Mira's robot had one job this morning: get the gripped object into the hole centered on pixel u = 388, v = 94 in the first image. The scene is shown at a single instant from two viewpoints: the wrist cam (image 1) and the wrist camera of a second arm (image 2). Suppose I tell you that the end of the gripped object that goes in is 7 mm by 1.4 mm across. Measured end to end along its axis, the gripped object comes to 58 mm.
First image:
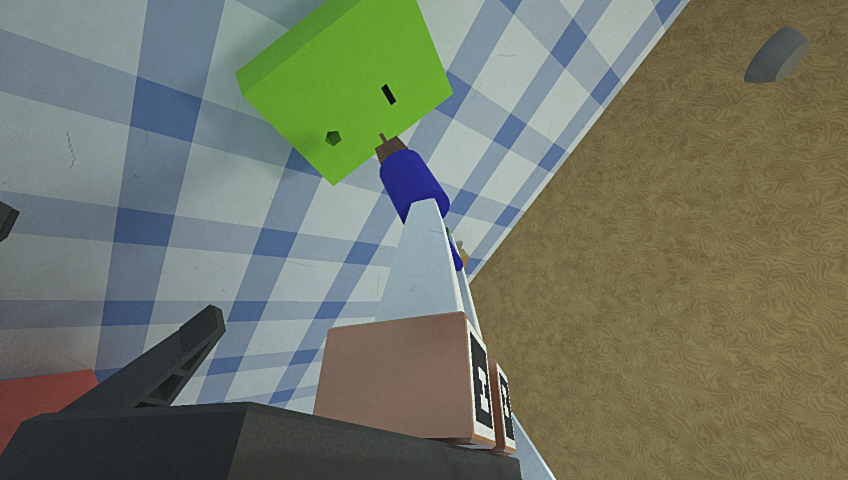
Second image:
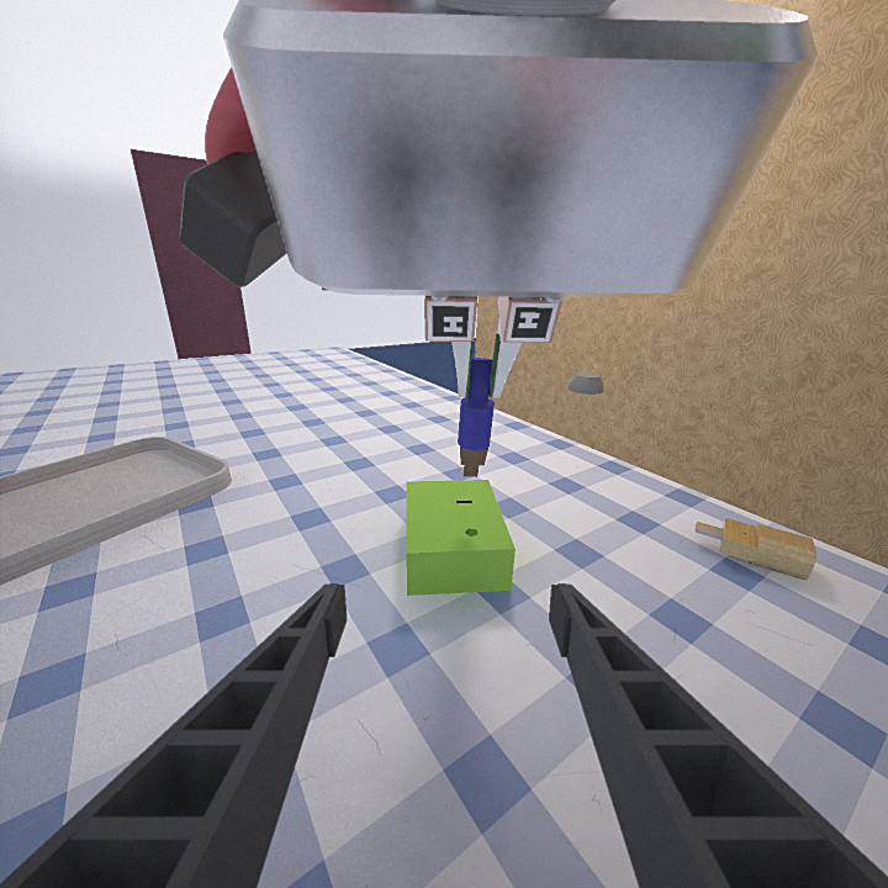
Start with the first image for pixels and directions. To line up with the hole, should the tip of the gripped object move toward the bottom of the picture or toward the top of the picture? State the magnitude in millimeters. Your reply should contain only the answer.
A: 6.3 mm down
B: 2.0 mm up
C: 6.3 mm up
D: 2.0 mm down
C
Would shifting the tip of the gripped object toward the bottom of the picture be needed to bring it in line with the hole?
No
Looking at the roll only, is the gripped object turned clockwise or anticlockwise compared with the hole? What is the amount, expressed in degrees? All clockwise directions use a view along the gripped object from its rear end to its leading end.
Clockwise, 5 degrees
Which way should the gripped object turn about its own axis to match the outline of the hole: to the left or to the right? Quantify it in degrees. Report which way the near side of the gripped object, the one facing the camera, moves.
Left, 5 degrees
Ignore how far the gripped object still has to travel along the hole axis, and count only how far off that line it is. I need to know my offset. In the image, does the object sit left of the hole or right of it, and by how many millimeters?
Left of it, 11.5 mm
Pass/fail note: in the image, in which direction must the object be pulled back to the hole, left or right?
Right
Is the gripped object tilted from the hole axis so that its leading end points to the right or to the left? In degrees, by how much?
Right, 5 degrees
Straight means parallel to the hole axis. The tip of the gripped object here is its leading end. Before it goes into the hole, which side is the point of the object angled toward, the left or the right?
It's angled toward the right.
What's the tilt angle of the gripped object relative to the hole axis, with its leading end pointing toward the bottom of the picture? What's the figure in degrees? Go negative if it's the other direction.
-4
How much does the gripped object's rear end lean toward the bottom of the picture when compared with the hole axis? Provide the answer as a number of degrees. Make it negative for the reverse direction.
4
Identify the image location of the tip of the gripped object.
[384, 140]
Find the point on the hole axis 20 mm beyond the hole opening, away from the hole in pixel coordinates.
[410, 114]
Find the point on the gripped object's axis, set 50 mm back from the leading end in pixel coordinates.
[442, 239]
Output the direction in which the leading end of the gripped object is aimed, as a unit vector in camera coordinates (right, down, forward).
[-0.38, -0.70, 0.61]
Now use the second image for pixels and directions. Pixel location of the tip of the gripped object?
[470, 476]
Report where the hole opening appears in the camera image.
[464, 501]
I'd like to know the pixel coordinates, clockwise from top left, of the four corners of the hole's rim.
[456, 501], [471, 500], [472, 502], [457, 503]
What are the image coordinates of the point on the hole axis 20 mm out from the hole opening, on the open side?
[465, 468]
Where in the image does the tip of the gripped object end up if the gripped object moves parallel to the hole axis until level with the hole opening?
[468, 515]
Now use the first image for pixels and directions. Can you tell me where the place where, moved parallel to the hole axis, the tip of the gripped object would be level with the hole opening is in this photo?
[363, 116]
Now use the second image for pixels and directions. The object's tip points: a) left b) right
a
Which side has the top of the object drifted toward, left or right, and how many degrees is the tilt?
Right, 2°
